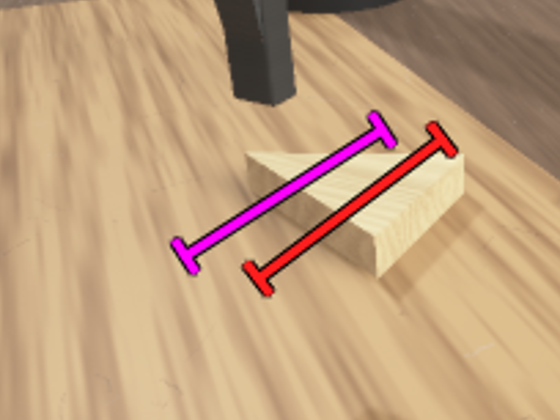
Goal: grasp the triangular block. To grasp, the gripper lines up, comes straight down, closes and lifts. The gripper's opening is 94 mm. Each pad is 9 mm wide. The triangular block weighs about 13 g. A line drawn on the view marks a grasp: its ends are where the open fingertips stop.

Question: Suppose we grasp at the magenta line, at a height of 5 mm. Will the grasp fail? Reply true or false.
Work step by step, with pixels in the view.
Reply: Open fingertips: (185, 256) and (382, 129)
Way in: clear.
The fingers overlap it by 8 mm from their tips.
Width at the pads: 18 mm
Once gripped, the pads press on it about 25° from head-on.
Weight: about 13 g
Center of mass: (361, 197), 23 mm horizontally from the middle of where it's gripped
The pads can hold that.
Answer: false
